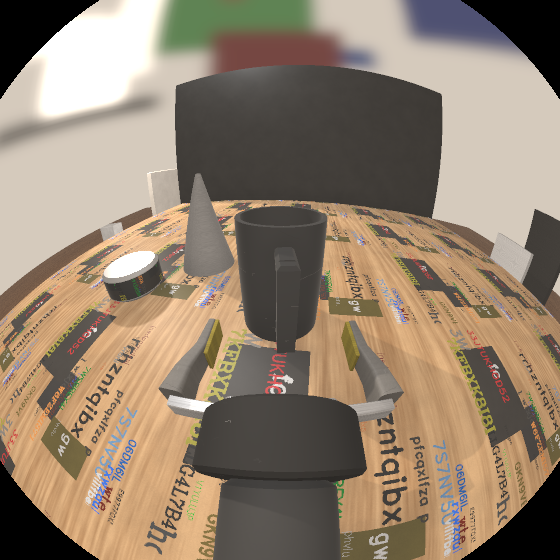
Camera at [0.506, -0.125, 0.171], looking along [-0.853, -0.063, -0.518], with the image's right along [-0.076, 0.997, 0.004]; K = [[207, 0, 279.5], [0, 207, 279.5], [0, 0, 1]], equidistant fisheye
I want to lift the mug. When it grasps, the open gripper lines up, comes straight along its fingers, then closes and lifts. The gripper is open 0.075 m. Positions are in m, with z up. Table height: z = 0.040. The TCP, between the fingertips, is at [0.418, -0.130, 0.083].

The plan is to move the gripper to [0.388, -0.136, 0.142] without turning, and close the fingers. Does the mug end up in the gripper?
No.

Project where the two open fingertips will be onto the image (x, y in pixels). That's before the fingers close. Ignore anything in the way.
[214, 218] and [339, 219]
